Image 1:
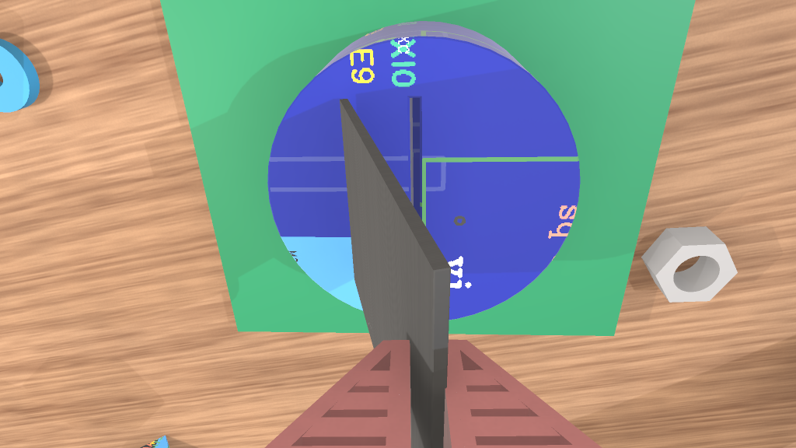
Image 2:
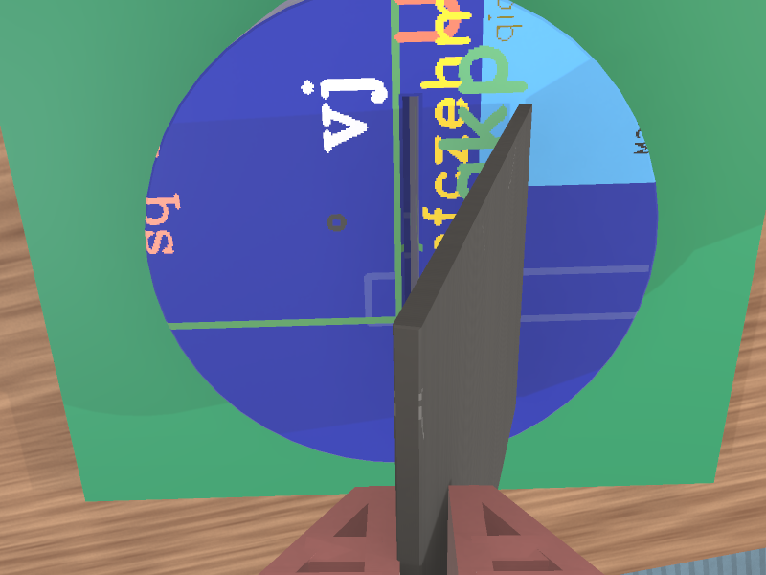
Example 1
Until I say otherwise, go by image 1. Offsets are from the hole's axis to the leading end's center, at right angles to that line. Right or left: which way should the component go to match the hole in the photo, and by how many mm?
Right, 21.8 mm
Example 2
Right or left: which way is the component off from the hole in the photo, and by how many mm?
Left, 21.8 mm
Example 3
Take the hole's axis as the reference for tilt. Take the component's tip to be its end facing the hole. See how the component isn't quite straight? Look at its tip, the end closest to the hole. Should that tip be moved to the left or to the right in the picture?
Right
